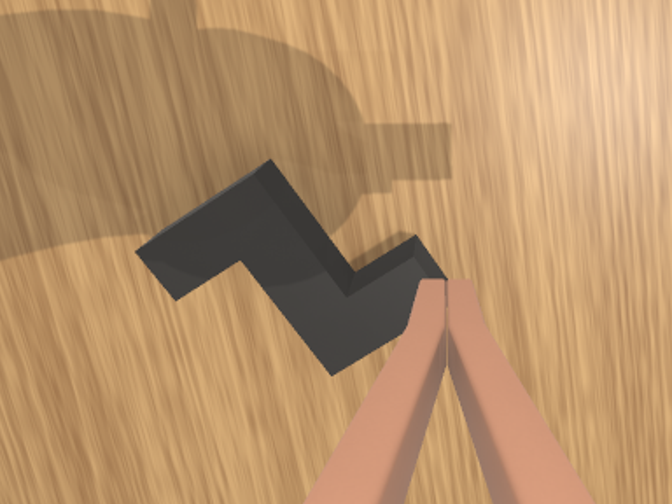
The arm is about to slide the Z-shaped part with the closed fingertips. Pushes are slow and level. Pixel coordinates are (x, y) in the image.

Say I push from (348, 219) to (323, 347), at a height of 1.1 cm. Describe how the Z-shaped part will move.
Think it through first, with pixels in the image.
In the image, it goes mostly down.
The center of mass is at (300, 266).
The push's line passes right of the center of mass.
Pushing down, right of the center of mass, turns it clockwise.
Answer: It slides, and turns clockwise by about 35° (seen from above).
